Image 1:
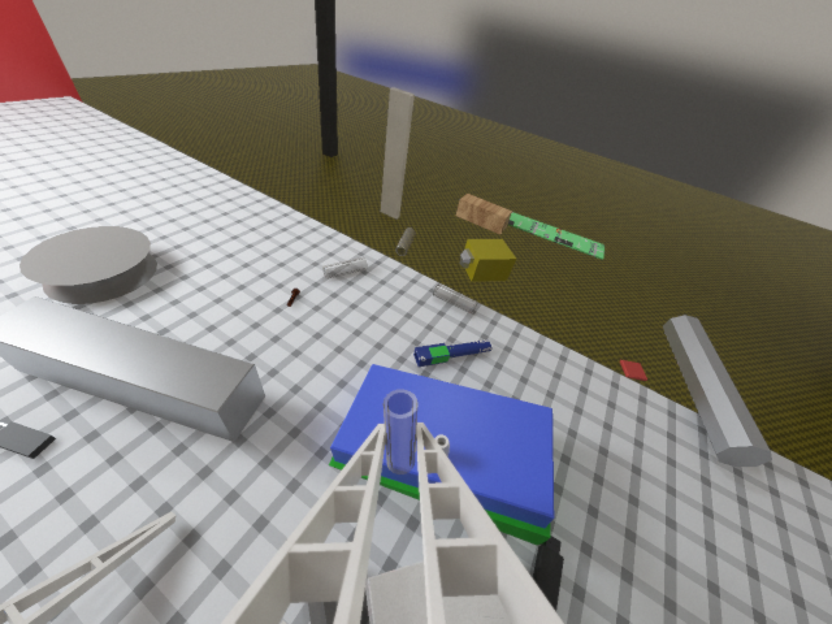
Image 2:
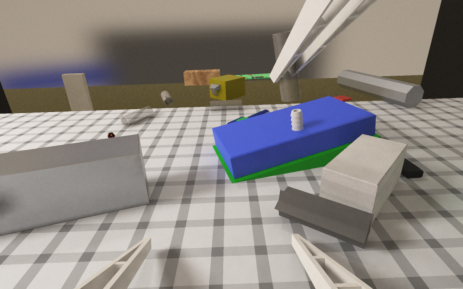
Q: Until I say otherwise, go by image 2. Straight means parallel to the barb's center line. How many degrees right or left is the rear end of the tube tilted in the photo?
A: 2° left.
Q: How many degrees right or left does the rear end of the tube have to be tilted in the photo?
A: 2° right.
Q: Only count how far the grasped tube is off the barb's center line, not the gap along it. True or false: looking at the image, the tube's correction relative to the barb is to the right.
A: True
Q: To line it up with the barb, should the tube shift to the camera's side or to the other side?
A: the other side
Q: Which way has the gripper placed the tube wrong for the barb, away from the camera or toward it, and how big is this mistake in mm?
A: Toward the camera, 26.1 mm.
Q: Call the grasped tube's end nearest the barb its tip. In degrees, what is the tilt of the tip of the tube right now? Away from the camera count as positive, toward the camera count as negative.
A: -4°
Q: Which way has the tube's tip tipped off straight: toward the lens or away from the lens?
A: Toward the lens, by 4°.
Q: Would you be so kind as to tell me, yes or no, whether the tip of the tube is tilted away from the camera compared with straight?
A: No
